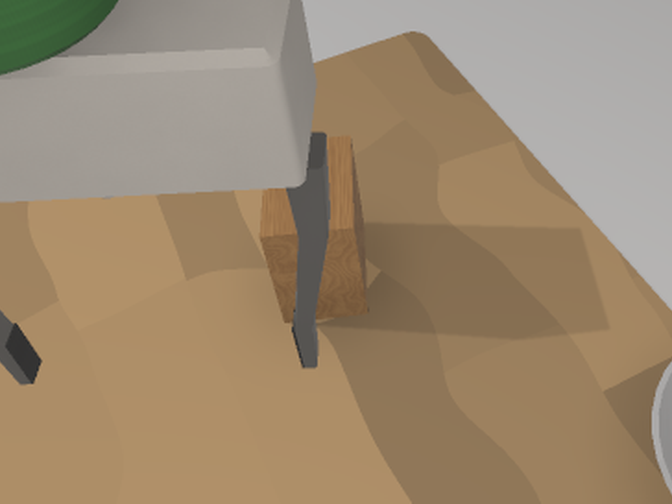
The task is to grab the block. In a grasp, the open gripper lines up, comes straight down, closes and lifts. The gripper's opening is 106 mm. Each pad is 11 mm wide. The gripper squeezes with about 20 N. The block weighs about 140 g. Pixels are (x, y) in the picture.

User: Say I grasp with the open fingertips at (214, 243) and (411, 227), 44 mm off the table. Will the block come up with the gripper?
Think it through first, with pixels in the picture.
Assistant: Way in: clear.
The fingers overlap it by 29 mm from their tips.
Width at the pads: 46 mm
Once gripped, the pads press on it head-on.
Weight: about 140 g
Center of mass: (317, 229), 11 mm horizontally from the middle of where it's gripped
The pads can hold that.
Answer: Yes
